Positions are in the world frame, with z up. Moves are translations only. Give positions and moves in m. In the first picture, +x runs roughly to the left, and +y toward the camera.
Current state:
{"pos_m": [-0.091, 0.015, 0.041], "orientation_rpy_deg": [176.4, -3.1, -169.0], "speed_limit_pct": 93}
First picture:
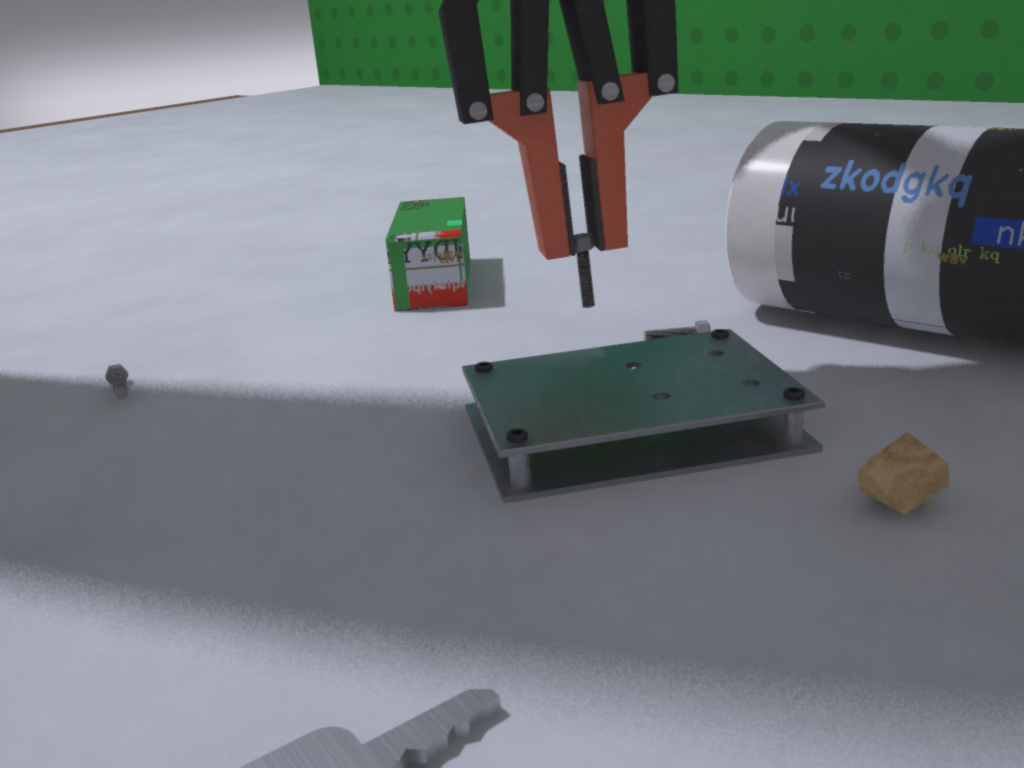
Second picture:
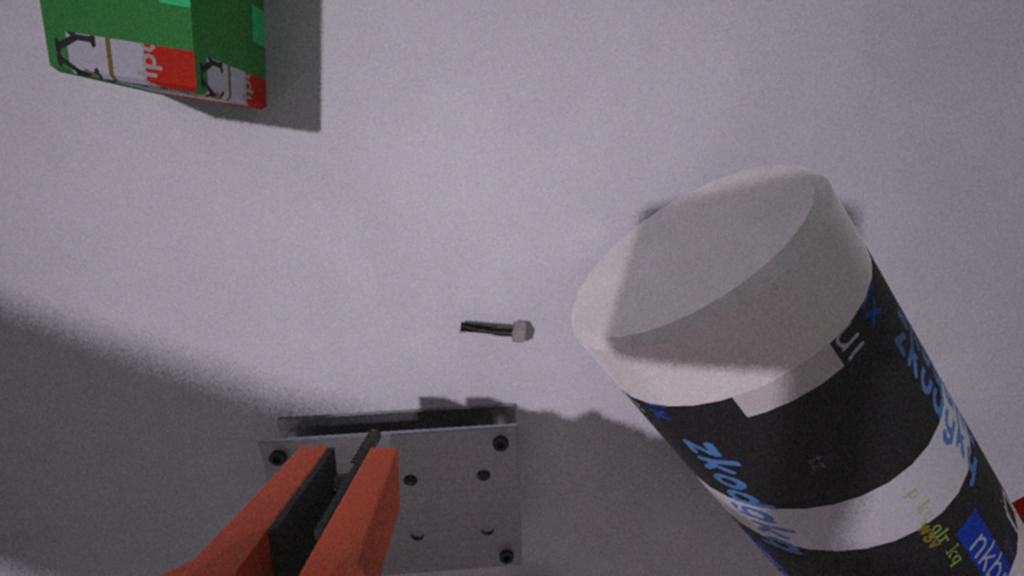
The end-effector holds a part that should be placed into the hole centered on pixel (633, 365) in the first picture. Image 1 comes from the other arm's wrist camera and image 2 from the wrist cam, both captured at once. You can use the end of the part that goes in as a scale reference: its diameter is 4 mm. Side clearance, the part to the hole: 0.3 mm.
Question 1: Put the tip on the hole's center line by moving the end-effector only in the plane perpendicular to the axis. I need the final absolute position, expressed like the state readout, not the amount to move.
[-0.102, 0.038, 0.041]
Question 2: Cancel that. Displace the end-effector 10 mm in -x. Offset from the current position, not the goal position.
[-0.010, 0.000, 0.000]
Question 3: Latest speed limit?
93%
